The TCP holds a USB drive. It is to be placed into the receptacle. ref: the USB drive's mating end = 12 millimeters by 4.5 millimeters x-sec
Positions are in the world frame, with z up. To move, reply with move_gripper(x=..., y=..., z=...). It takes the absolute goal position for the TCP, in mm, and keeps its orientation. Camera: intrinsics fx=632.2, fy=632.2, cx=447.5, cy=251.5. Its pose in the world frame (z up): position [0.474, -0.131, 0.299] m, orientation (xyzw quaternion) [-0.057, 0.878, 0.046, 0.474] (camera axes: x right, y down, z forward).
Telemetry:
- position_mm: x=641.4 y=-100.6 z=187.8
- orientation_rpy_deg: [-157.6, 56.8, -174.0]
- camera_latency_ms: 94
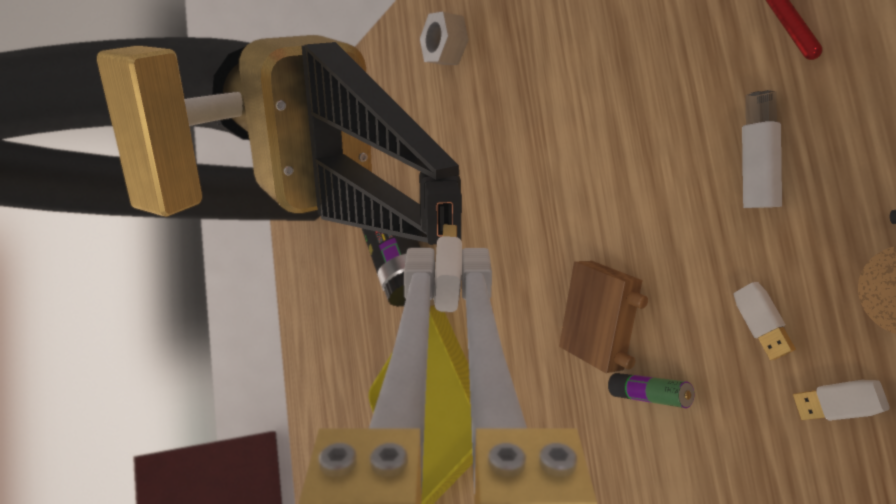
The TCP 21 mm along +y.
move_gripper(x=641.4, y=-79.6, z=187.8)
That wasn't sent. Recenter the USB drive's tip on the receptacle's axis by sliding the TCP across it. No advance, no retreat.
move_gripper(x=640.9, y=-102.9, z=188.4)
